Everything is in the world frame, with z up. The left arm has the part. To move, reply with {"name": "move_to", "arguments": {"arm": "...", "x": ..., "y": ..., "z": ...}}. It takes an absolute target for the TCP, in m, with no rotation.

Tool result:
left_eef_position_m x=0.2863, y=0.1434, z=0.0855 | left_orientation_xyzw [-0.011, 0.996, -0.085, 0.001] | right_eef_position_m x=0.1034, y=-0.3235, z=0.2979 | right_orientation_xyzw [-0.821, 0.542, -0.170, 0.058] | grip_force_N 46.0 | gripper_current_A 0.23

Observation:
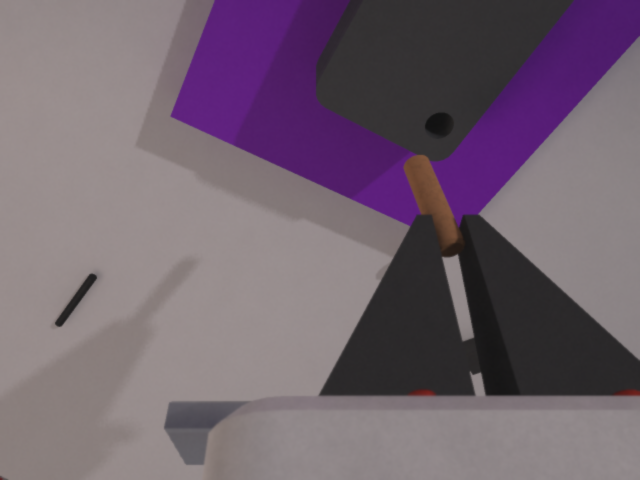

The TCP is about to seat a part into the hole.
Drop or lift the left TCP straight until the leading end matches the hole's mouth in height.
{"name": "move_to", "arguments": {"arm": "left", "x": 0.2863, "y": 0.1434, "z": 0.0598}}

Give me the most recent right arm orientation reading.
[-0.821, 0.542, -0.170, 0.058]
